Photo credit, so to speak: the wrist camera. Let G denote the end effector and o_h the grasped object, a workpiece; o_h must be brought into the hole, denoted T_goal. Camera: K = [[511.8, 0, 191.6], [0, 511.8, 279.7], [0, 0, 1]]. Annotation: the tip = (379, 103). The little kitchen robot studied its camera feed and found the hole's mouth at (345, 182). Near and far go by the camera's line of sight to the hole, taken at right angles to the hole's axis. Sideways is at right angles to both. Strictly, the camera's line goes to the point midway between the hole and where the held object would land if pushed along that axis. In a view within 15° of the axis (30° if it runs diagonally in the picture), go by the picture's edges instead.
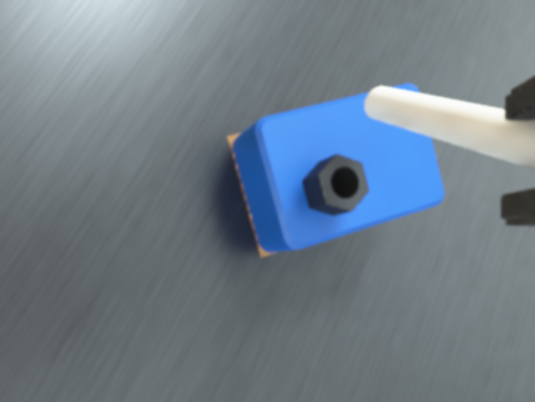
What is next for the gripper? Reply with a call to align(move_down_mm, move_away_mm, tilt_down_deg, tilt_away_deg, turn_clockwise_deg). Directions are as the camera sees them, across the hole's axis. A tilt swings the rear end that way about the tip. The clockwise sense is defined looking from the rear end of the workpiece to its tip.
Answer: align(21.7, -16.9, -21, 16, 0)

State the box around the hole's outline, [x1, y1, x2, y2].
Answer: [330, 166, 359, 199]

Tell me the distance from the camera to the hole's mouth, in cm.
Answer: 20.3 cm

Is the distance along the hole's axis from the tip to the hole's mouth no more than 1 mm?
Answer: No

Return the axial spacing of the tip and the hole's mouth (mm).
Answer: 11.1 mm

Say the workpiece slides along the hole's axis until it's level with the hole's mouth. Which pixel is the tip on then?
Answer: (360, 112)
